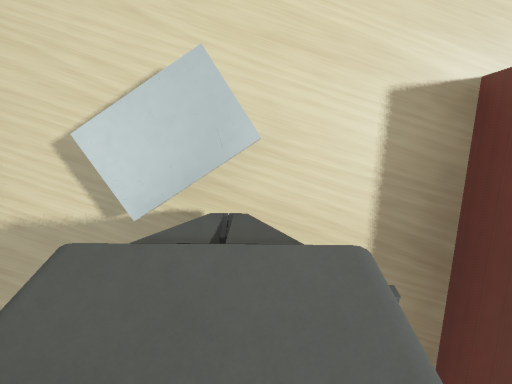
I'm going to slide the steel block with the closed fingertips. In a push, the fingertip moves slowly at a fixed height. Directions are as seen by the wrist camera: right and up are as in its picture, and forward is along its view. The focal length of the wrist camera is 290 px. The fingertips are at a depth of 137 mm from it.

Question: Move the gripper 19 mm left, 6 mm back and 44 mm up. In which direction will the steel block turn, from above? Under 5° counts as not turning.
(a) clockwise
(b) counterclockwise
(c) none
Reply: b

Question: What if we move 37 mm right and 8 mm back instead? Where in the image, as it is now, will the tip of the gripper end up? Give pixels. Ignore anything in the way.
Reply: (311, 226)

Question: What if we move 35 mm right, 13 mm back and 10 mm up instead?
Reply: (307, 203)

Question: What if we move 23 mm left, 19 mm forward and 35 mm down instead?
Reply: (189, 284)
